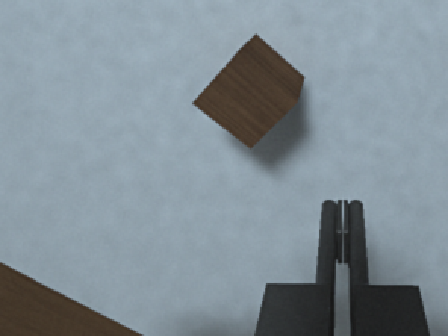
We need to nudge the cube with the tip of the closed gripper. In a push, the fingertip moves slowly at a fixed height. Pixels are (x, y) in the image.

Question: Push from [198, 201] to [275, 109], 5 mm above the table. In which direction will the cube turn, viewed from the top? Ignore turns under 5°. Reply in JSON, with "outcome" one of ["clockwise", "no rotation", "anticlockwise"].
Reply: {"outcome": "anticlockwise"}
